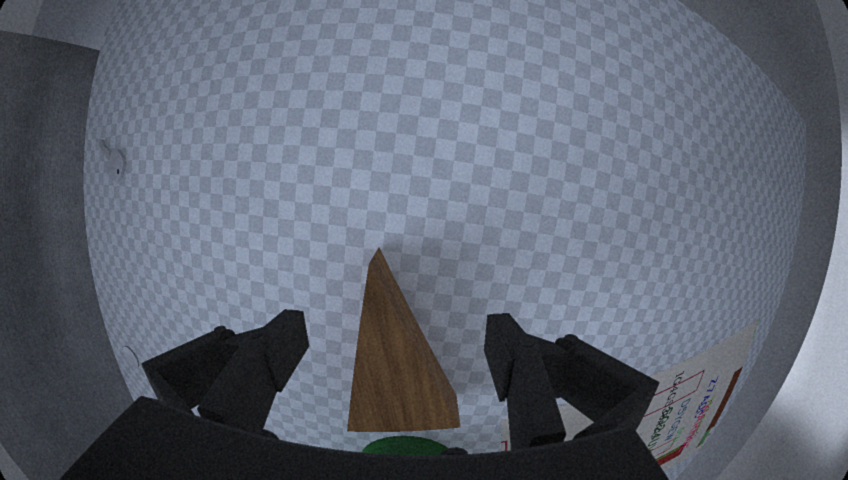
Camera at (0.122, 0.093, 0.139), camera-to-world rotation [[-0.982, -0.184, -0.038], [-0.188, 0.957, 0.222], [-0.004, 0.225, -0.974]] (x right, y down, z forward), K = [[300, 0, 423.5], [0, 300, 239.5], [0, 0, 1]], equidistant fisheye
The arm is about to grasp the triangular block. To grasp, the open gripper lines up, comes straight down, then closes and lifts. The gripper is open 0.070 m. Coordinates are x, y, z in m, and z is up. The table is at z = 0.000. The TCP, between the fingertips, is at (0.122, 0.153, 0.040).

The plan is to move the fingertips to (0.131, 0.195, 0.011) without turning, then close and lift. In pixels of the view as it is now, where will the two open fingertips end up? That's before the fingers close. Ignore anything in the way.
(309, 361) and (438, 368)

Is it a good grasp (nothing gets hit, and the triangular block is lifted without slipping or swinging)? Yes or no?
No
